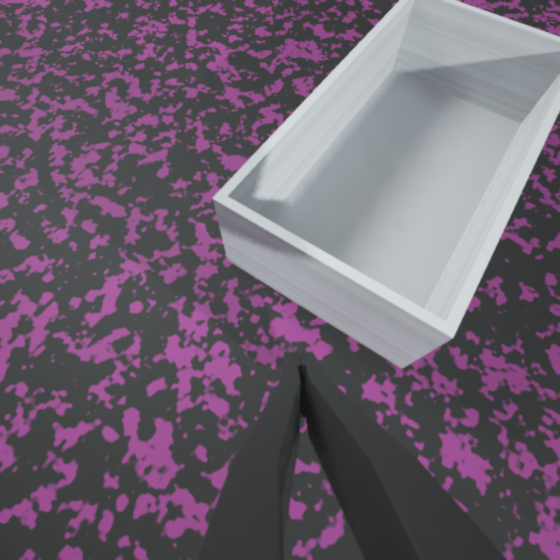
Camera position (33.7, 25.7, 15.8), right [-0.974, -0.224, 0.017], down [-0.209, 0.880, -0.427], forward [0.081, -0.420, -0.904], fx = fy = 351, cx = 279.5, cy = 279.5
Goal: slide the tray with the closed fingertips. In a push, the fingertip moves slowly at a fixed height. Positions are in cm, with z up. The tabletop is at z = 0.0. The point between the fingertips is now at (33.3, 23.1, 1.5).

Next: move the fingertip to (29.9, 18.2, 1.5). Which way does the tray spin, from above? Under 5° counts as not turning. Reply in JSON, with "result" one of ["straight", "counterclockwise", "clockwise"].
{"result": "counterclockwise"}
